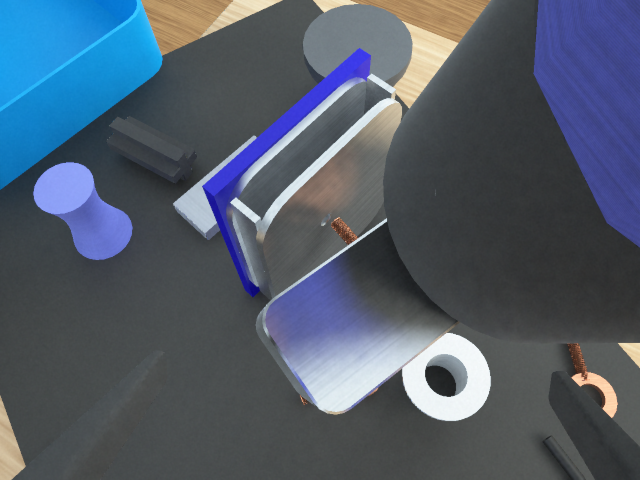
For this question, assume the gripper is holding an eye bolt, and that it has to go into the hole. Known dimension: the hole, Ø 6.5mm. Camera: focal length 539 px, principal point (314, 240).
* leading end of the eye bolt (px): (335, 221)
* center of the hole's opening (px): (326, 219)
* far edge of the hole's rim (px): (328, 220)
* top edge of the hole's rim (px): (330, 213)
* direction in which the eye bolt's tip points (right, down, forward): [-0.60, -0.70, 0.40]
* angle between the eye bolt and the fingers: 69.8 deg
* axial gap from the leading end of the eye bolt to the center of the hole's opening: 4.1 mm
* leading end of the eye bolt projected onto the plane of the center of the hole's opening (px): (328, 216)

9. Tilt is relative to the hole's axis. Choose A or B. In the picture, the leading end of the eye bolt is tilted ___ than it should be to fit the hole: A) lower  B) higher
B

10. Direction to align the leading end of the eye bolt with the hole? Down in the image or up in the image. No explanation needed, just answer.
down

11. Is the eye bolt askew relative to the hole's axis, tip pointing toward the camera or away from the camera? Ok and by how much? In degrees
away, 6.8 deg
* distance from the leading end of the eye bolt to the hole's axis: 1.8 mm
